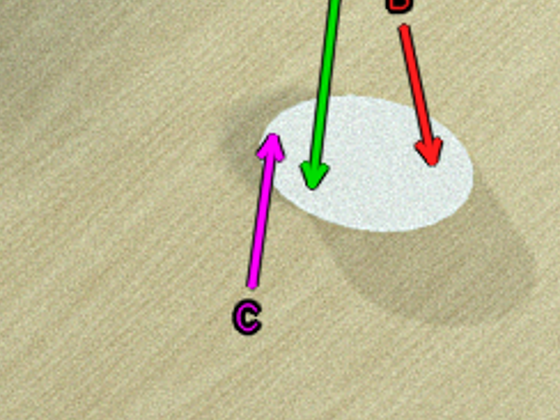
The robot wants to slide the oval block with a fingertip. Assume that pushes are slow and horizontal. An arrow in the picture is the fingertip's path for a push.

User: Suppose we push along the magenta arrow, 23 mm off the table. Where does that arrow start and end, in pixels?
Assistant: From (252, 285) to (273, 138)

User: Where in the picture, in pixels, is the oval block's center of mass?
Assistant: (370, 162)

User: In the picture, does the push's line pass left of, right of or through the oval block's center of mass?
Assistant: Left of it

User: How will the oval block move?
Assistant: It slides, and turns clockwise by about 20° (seen from above).
